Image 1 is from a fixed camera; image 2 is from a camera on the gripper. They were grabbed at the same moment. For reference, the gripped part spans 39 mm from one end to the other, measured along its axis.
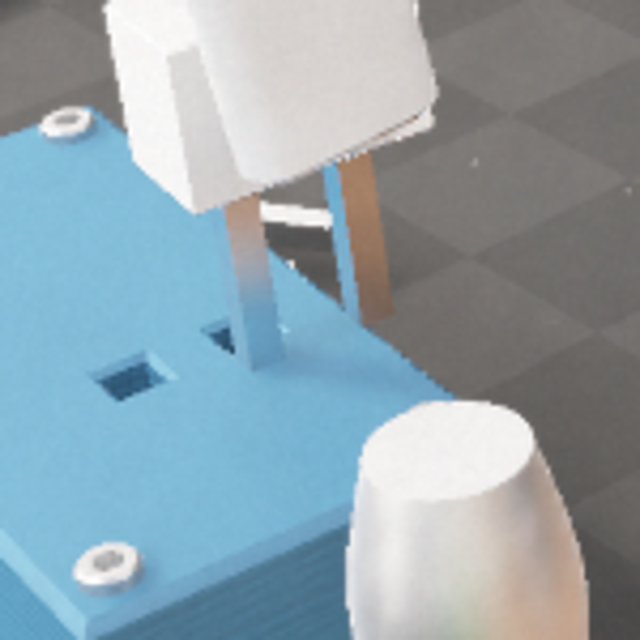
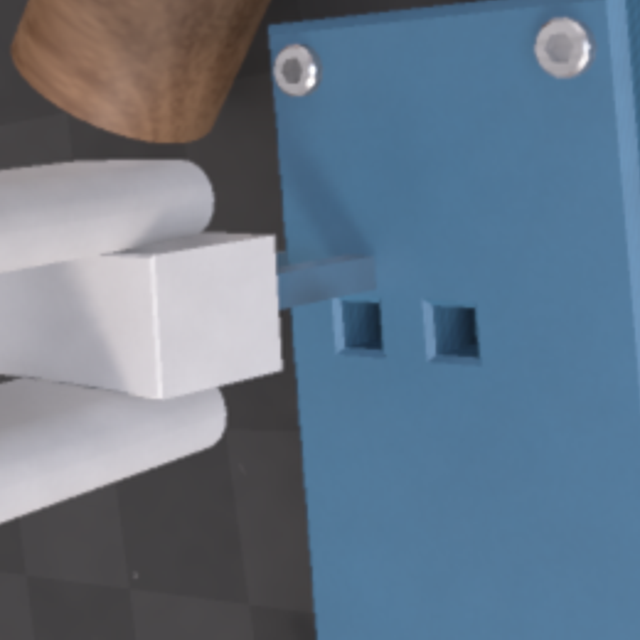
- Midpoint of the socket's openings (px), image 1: (188,352)
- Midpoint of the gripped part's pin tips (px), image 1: (315,335)
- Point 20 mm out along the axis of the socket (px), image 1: (155,175)
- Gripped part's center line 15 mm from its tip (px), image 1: (294,204)
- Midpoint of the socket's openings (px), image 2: (403,329)
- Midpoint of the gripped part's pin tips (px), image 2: (318,268)
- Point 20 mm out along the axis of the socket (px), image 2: (281,358)
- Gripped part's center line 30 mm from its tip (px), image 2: (126,305)
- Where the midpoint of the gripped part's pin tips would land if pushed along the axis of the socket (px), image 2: (319,268)
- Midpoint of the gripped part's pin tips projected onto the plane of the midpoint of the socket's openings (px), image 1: (316,337)
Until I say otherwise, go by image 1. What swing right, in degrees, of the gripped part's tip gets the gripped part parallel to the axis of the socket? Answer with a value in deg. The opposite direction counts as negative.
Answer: 0.0
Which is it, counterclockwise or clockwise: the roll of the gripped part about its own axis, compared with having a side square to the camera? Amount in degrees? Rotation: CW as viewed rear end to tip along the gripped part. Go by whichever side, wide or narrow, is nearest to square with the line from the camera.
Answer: Counterclockwise, 22.8°
